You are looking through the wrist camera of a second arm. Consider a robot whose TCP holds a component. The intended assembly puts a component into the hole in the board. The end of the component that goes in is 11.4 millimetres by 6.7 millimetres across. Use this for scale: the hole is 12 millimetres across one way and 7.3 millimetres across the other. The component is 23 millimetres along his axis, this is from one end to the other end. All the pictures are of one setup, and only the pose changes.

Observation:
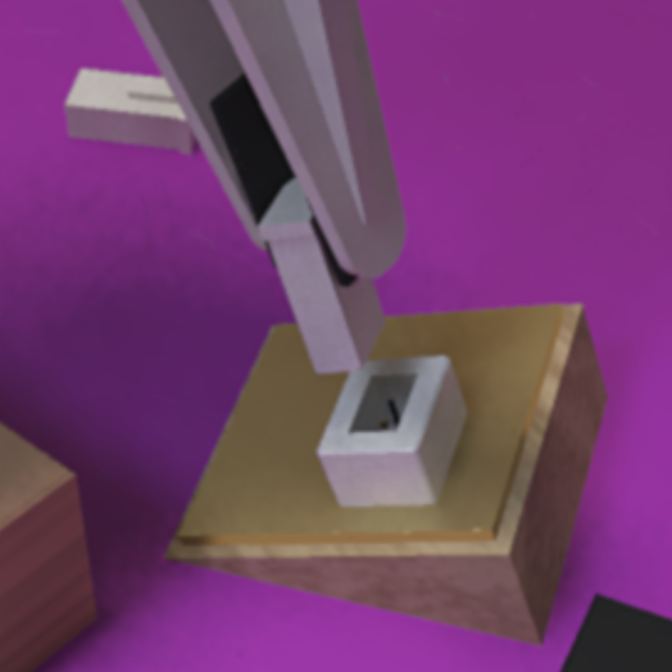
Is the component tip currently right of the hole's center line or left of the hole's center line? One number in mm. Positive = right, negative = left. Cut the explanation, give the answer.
-1
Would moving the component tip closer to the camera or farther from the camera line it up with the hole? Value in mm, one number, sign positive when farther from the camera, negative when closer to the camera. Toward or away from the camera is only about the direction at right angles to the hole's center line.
-3
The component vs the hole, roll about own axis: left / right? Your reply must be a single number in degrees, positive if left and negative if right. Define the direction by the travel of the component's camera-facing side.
0
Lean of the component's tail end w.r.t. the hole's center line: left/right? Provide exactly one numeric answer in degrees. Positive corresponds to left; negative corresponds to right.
-1
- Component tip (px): (352, 349)
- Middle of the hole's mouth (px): (383, 402)
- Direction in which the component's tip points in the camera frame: [0.29, 0.73, 0.61]
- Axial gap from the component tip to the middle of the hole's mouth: 8 mm

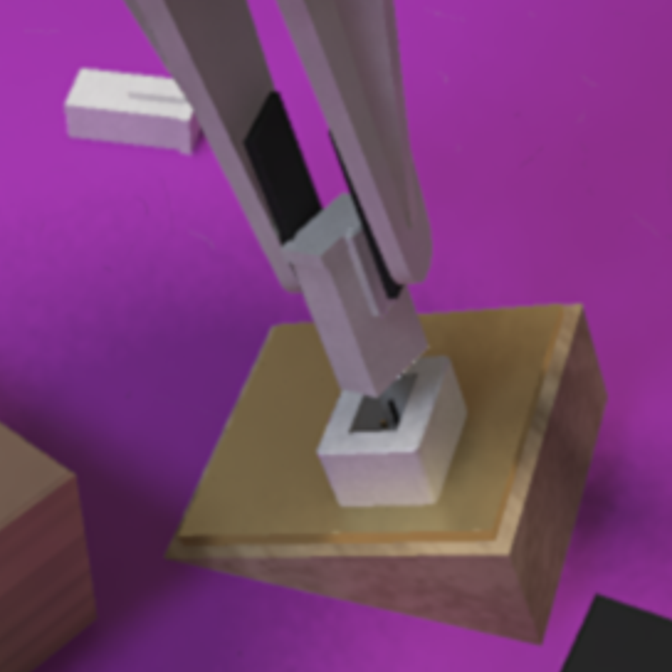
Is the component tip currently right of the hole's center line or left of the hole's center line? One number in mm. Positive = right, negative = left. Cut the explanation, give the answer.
2
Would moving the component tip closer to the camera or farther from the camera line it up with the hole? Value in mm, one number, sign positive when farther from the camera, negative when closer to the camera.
1
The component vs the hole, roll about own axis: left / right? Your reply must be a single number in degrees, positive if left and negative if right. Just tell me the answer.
23
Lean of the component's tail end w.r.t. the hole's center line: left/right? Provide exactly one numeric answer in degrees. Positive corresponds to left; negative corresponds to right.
0
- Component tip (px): (385, 369)
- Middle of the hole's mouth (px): (383, 402)
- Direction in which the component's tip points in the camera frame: [0.31, 0.70, 0.64]
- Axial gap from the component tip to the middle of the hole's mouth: 6 mm

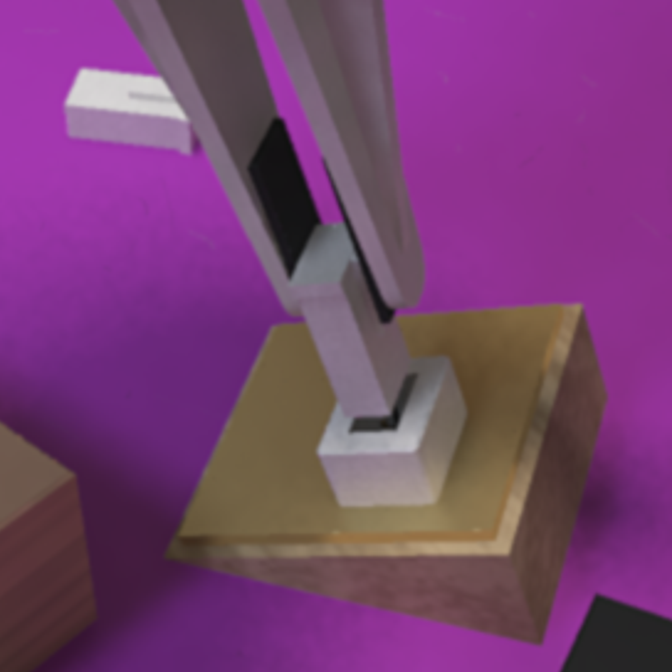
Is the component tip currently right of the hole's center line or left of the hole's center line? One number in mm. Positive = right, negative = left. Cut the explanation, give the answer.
0
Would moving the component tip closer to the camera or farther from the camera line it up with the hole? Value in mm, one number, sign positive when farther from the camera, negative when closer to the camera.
0
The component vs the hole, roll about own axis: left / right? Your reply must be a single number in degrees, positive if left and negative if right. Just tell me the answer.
0
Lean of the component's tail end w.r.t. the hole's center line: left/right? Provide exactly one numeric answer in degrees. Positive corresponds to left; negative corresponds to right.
0
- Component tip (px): (378, 390)
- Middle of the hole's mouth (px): (383, 402)
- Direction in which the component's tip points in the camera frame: [0.29, 0.66, 0.69]
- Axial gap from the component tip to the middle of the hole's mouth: 2 mm

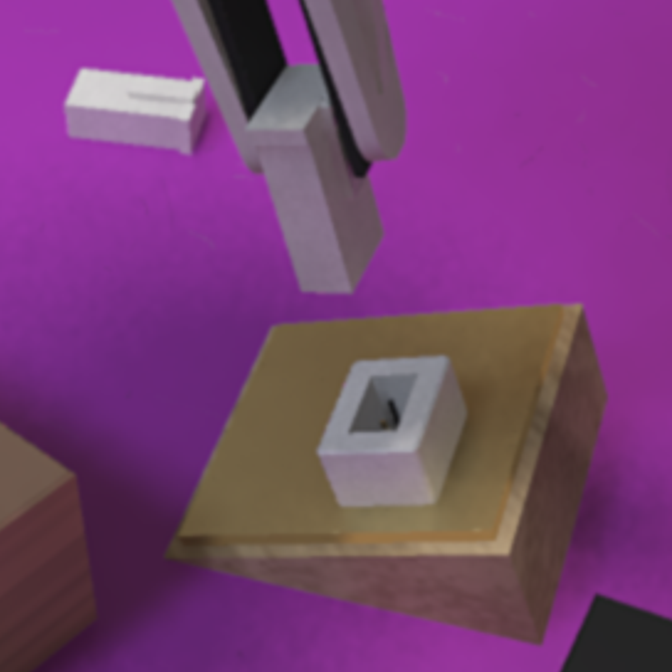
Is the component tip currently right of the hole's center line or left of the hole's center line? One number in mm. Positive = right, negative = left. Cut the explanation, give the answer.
1
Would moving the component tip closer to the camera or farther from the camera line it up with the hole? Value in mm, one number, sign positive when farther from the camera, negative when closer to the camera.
11
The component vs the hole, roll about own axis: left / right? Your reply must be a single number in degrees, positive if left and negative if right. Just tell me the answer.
5
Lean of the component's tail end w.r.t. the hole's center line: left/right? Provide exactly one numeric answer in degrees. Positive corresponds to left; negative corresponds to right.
-3
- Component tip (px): (344, 264)
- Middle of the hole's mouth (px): (383, 402)
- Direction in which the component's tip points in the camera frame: [0.23, 0.66, 0.72]
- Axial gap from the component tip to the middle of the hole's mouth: 29 mm

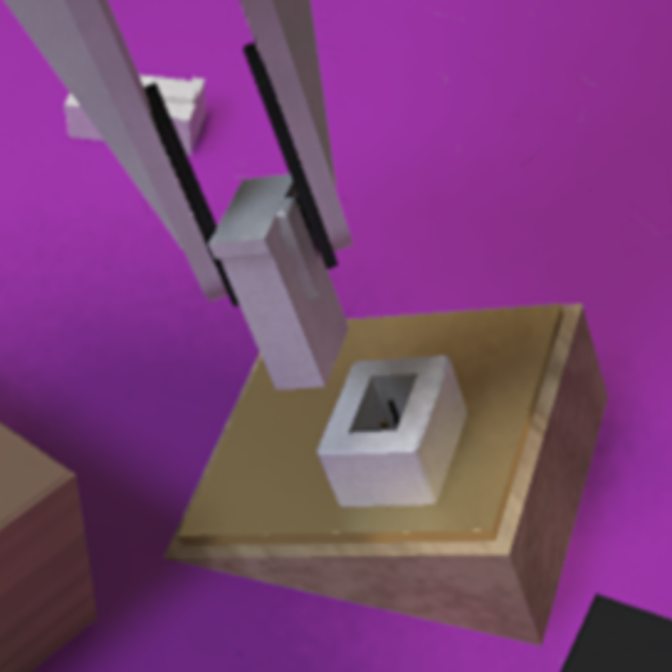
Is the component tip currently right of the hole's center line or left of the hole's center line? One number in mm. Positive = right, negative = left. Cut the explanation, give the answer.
-7
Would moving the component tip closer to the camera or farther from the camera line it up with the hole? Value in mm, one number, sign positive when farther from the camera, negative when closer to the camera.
9
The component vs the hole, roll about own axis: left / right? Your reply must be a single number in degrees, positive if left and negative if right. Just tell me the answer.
0
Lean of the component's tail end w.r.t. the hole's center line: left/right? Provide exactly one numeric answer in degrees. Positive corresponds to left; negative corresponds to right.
0
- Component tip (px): (313, 360)
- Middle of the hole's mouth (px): (383, 402)
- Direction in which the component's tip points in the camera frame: [0.29, 0.66, 0.69]
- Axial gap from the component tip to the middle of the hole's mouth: 17 mm

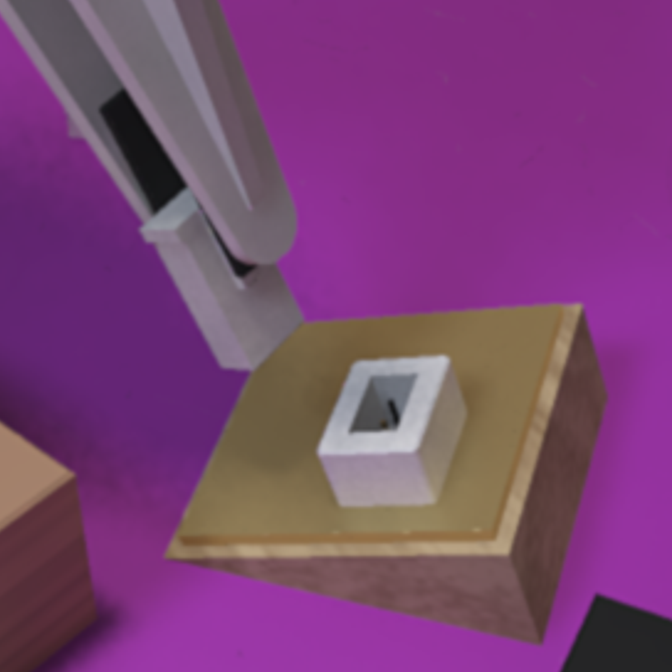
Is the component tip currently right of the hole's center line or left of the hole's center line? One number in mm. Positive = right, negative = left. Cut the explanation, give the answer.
-12
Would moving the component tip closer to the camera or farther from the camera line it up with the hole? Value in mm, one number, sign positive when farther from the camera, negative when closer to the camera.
-9
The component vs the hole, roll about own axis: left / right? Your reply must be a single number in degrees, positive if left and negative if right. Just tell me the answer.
21
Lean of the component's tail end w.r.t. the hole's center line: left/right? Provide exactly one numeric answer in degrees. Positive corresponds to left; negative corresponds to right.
4
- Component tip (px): (264, 345)
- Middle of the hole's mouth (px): (383, 402)
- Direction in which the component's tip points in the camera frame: [0.39, 0.71, 0.58]
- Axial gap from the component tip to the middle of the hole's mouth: 10 mm

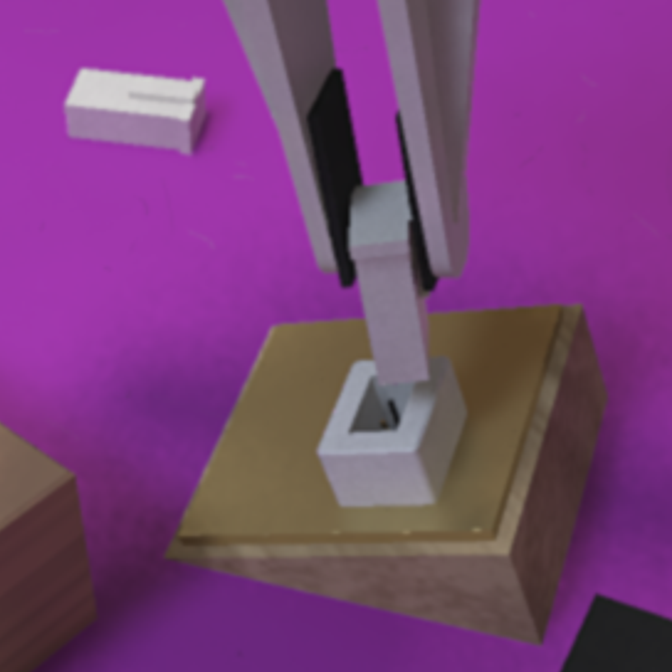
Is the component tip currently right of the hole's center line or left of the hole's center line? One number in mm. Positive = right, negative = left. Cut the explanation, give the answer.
5
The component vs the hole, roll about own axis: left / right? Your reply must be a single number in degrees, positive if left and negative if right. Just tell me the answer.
-14
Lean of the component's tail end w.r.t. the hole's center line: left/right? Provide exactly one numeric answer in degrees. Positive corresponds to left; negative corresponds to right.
-7
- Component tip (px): (404, 357)
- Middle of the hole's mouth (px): (383, 402)
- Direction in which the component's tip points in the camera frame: [0.16, 0.66, 0.73]
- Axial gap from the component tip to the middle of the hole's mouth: 7 mm

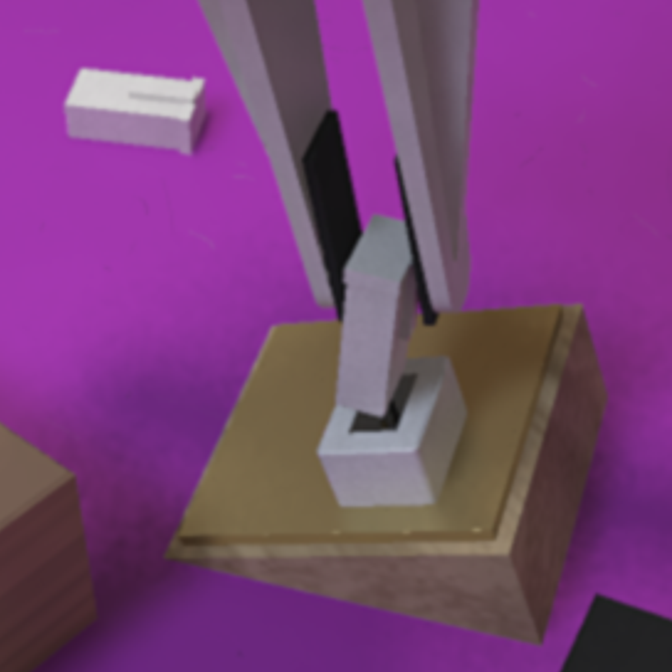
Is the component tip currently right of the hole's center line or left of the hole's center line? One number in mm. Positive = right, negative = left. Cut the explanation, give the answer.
-1
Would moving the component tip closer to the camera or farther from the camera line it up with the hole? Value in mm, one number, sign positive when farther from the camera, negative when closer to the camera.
-1
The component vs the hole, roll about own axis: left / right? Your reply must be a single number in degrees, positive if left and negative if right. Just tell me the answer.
1
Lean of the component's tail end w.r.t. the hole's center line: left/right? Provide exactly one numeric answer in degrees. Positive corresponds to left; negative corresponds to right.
-21
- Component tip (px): (370, 387)
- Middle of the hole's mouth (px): (383, 402)
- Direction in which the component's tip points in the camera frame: [-0.08, 0.67, 0.74]
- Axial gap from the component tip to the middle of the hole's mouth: 2 mm
